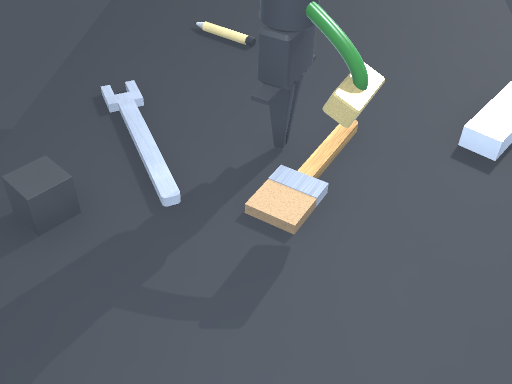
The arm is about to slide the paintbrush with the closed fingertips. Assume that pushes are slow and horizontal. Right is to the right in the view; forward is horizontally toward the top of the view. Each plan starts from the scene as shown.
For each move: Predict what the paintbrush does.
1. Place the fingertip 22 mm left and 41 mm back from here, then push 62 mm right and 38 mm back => It slides, and turns counterclockwise by about 20° (seen from above).
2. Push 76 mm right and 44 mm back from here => It slides, and turns clockwise by about 35° (seen from above).
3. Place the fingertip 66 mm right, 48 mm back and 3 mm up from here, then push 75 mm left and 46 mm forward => It slides, and turns counterclockwise by about 45° (seen from above).
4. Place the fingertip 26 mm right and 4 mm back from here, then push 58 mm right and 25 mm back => It slides, and turns clockwise by about 30° (seen from above).
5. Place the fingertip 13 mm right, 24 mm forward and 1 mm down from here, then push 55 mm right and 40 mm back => It slides, and turns clockwise by about 20° (seen from above).
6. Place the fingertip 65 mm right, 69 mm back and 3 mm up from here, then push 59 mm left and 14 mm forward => It slides along with almost no turn.
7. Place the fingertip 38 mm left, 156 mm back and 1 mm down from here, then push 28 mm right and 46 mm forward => It slides along with almost no turn.
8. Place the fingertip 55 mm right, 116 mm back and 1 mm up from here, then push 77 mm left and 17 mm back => It slides, and turns clockwise by about 15° (seen from above).
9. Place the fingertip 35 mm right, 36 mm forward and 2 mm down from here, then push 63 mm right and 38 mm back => It slides, and turns clockwise by about 25° (seen from above).
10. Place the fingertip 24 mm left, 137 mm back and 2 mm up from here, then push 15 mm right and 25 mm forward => It slides along with almost no turn.
